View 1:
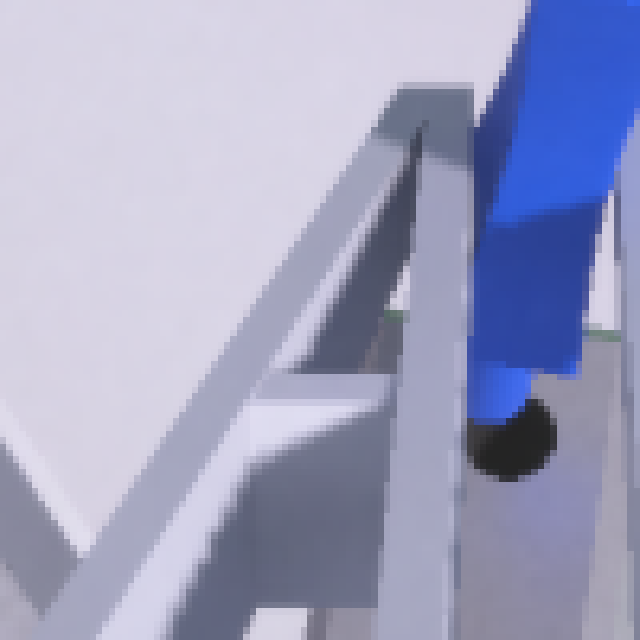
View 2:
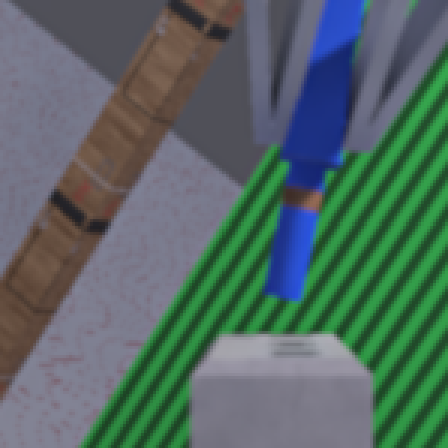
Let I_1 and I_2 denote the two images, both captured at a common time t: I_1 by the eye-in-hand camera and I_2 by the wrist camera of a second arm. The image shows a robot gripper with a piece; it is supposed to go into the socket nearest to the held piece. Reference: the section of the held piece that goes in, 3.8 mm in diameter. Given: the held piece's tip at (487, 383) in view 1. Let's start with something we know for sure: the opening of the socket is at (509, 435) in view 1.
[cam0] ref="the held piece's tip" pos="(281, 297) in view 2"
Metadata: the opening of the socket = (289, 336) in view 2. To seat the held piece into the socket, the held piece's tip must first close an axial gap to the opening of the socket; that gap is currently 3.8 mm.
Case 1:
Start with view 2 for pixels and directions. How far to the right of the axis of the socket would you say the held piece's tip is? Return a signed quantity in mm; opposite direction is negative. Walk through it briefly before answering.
Leading end at (281, 297), socket at (289, 336)
Gap along the axis ≈ 3.8 mm
Pushed straight in, it lands at (281, 336)
Its miss has a component of 8.4 px to the left
Scale that way ≈ 10.17 px/mm
Offset = 8.4 / 10.17 = 0.8 mm
So: -0.8

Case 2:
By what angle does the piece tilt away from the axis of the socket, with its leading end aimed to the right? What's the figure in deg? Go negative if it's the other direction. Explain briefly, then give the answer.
Leading end at (281, 297)
20 mm back along its center line: (321, 100)
If it were straight, that would be at (280, 95)
The difference has a component of 41.2 px to the right
At about 10.05 px/mm, that's 41.2 / 10.05 = 4.1 mm
Its rear end leans asin(4.1 / 20) = 12° that way, so its leading end points to the left
So: -12

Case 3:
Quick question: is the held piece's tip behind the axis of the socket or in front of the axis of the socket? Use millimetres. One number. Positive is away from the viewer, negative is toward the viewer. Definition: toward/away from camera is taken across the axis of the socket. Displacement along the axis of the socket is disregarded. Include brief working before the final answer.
View 2: leading end at (281, 297), socket at (289, 336)
View 1: leading end at (487, 383), socket at (509, 435)
Let g be the gap along the axis, d the offset away from view 2's camera, and s the offset to the right in view 2
s ≈ -0.8 mm
In view 2 it looks 3.8 mm out along the axis: 1.0 g + 0.05 d = 3.8
In view 1 it looks 2.4 mm out along the axis: 0.43 g + 0.86 d - 0.29 s = 2.4
Solving: g = 3.8 mm, d = 0.6 mm
So: 0.6
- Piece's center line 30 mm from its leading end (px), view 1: (581, 48)
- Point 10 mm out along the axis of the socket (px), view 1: (491, 335)
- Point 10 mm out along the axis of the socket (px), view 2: (289, 234)
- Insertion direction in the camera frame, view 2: [0.00, 1.00, -0.06]
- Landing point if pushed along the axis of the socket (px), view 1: (494, 420)

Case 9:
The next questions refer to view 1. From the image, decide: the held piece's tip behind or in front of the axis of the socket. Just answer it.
Behind
